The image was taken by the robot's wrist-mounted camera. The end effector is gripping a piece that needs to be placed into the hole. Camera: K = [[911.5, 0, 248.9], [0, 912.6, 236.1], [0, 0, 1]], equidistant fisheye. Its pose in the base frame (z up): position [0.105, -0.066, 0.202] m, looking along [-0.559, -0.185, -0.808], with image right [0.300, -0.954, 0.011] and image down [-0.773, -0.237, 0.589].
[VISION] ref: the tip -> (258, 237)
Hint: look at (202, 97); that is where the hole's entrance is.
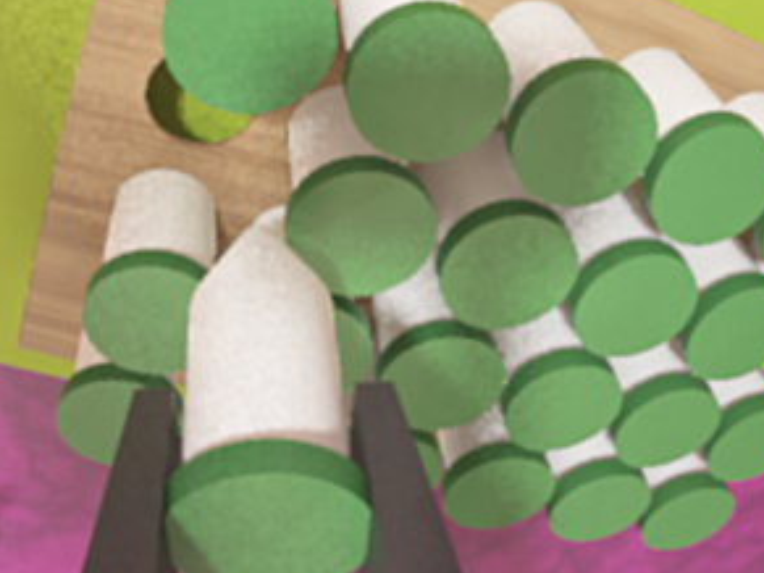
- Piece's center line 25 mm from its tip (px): (261, 329)
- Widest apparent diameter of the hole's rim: 115 px
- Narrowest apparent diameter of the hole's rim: 102 px
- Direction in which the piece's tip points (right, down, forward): [-0.01, -0.59, 0.81]
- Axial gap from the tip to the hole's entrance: 35 mm
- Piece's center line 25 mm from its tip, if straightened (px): (261, 329)
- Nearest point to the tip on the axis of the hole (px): (195, 189)
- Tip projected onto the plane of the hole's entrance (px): (255, 140)
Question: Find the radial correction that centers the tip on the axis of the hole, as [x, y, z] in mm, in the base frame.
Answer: [6.8, 13.9, 0.0]
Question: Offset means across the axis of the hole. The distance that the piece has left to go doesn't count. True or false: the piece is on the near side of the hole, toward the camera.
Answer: False
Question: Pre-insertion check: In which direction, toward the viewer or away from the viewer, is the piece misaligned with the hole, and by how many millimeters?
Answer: Away from the viewer, 10 mm
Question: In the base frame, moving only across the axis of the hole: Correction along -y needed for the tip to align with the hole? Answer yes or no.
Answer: No
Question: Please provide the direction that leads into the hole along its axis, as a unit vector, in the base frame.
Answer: [0.00, 0.00, -1.00]
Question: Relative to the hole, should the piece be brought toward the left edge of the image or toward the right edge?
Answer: It should be brought toward the left edge.
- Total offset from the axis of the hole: 15 mm
